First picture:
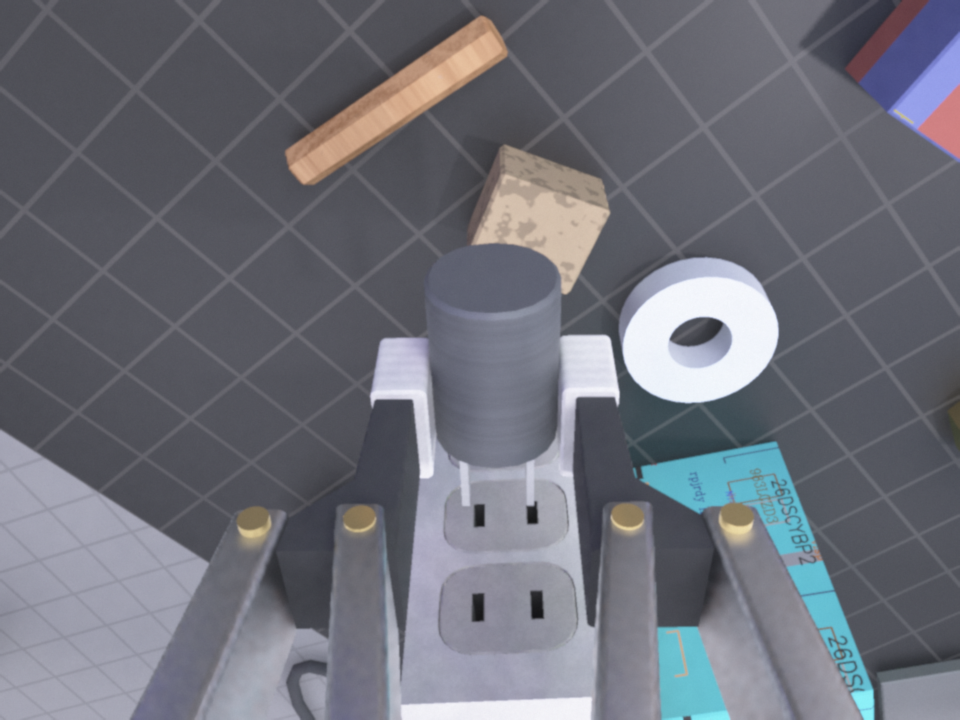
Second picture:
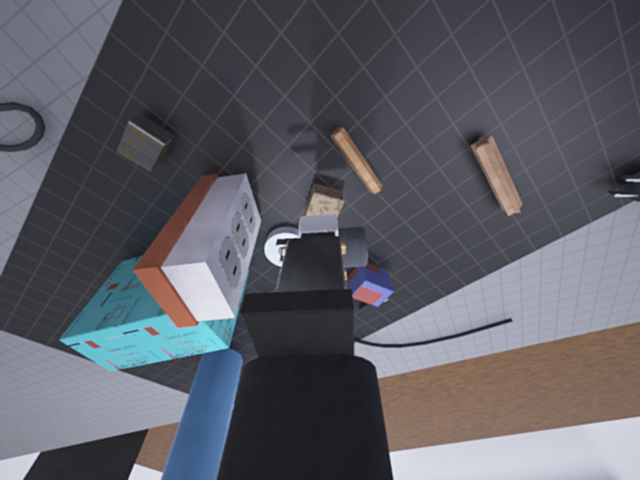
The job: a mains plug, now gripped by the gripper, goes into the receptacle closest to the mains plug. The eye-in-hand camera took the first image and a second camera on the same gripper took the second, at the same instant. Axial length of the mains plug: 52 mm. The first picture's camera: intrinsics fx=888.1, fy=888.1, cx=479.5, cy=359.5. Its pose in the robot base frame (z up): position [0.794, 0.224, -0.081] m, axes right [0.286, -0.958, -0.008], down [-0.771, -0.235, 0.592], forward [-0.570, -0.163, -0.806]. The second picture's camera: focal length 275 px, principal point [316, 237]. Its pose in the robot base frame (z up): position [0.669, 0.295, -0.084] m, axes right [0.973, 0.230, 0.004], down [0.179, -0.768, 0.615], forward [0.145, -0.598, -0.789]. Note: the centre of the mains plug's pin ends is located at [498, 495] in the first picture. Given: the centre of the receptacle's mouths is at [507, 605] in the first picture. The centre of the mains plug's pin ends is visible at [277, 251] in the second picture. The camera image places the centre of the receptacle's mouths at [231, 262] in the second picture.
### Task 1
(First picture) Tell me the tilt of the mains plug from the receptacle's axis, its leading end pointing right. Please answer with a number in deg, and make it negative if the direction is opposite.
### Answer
-3

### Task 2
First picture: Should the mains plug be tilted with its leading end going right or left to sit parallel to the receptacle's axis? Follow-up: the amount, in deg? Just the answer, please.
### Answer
right, 3°

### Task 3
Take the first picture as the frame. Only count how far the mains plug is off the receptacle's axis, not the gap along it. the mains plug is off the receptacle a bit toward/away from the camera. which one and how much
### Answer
away, 5.7 mm

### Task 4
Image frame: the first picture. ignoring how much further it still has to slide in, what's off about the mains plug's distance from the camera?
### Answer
it's too far

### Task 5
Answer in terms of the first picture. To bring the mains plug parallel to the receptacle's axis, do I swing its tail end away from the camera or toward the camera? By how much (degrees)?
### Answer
away, 1°

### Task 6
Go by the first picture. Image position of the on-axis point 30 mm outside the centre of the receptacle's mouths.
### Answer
[497, 507]

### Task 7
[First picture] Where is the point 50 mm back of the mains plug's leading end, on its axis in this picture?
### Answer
[492, 286]

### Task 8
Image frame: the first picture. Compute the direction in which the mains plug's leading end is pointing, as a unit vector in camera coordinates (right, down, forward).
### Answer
[0.03, 0.79, 0.61]

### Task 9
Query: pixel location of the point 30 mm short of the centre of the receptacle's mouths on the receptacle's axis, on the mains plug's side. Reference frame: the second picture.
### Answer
[281, 257]

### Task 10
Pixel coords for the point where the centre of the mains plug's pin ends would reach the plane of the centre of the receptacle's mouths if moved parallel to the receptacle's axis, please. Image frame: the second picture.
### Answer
[233, 256]

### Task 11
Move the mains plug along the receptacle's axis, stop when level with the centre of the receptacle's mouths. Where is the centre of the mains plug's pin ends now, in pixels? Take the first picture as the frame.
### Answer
[506, 584]
